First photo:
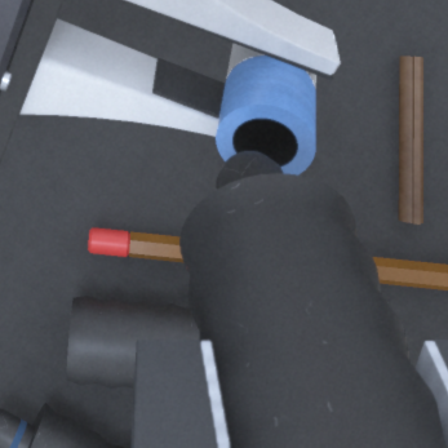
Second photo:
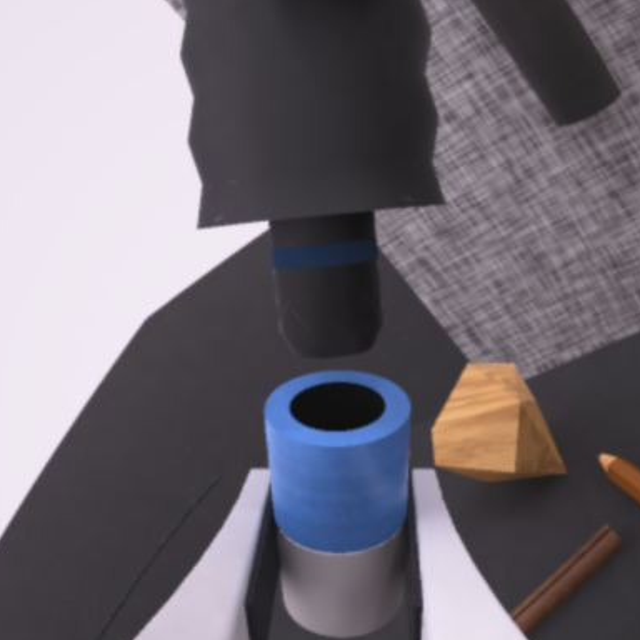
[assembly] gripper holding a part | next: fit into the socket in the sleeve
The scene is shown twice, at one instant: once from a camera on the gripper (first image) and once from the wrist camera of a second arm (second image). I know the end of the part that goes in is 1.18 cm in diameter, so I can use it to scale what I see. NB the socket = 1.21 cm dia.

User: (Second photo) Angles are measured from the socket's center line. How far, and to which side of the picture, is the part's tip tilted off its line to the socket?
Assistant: 4° to the right
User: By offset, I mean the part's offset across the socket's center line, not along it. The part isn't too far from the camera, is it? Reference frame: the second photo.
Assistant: No, it isn't.
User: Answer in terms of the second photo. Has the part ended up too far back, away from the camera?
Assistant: No
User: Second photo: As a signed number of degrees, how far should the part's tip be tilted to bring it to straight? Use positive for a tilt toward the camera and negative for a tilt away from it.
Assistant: -16°
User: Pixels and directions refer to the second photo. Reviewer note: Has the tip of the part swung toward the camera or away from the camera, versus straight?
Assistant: The tip has swung 16° toward the camera.
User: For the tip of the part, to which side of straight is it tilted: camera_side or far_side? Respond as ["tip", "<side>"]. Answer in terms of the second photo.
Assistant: ["tip", "camera_side"]
